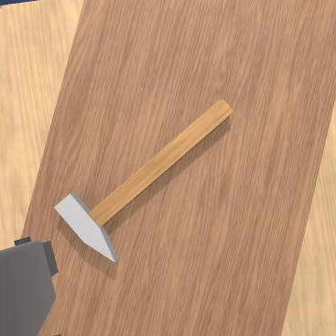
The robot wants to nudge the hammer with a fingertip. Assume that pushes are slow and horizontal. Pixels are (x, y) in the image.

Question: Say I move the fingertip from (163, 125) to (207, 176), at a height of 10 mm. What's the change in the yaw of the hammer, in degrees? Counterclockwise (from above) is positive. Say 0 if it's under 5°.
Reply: -26
